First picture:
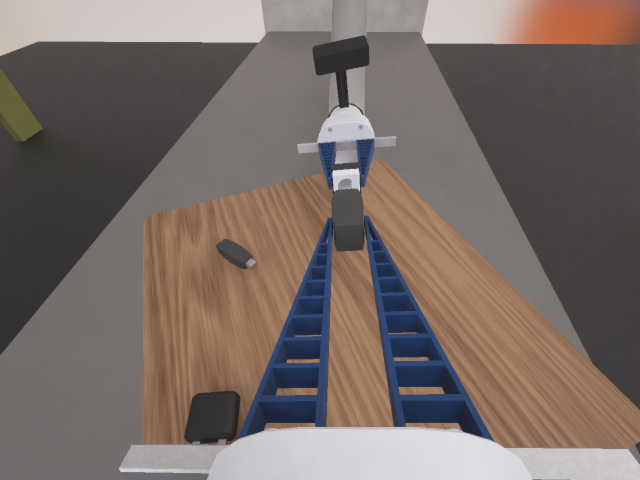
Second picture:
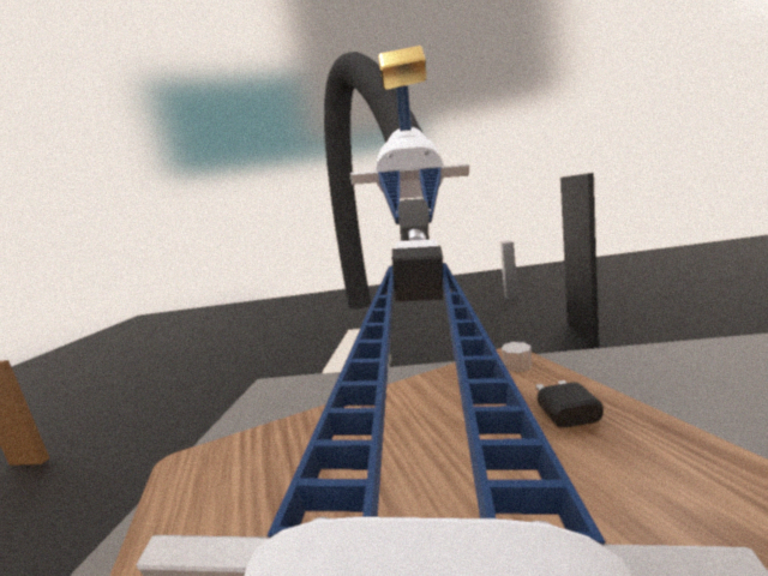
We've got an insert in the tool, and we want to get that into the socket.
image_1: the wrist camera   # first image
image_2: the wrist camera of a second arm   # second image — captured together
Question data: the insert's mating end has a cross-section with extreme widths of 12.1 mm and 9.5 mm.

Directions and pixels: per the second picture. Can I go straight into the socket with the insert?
Yes. It's lined up and straight, so slide it straight in.
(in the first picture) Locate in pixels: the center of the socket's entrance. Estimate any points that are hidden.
[346, 186]
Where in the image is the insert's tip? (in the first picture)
[346, 194]
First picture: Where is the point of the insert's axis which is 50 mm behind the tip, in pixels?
[348, 227]
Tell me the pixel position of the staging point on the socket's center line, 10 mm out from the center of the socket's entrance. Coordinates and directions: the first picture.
[346, 191]
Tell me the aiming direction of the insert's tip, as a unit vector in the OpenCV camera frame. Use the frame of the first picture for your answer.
[0.05, -0.50, 0.86]
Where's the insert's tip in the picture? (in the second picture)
[415, 246]
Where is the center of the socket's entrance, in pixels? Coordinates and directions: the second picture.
[416, 258]
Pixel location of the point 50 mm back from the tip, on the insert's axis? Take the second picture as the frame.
[413, 216]
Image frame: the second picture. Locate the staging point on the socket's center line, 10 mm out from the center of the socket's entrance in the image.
[415, 250]
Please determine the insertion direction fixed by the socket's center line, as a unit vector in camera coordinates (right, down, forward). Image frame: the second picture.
[-0.05, 0.49, -0.87]
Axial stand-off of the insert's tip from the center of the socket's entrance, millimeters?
15.4 mm
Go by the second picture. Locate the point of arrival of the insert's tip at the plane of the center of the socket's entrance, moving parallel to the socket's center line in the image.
[416, 257]
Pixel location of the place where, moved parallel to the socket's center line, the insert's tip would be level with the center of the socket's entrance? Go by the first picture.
[346, 186]
